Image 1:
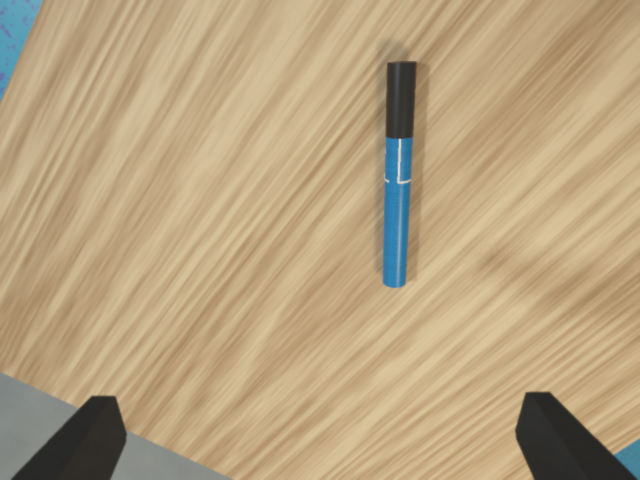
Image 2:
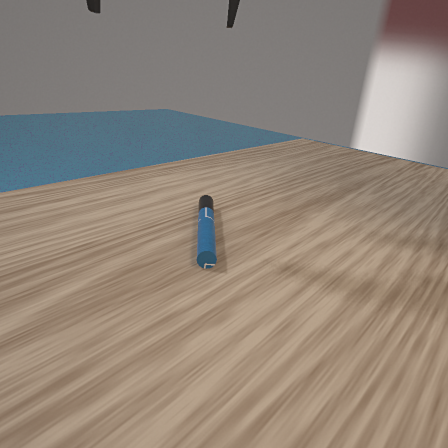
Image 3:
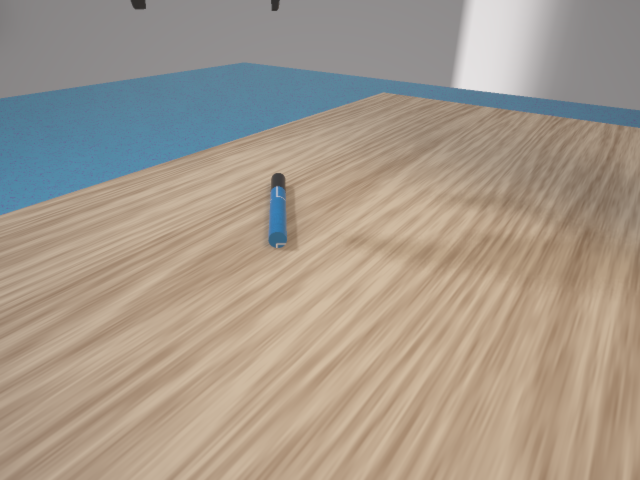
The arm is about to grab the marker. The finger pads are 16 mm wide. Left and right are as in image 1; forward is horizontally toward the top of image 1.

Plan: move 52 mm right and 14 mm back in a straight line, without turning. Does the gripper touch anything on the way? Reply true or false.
false
